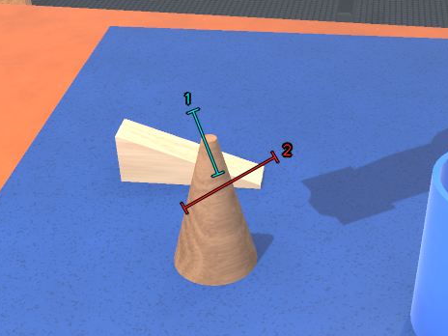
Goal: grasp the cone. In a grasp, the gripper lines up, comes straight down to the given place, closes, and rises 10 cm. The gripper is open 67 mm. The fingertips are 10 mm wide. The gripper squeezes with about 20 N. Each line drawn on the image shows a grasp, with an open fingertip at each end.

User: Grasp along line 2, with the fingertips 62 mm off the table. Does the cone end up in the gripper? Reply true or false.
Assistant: false
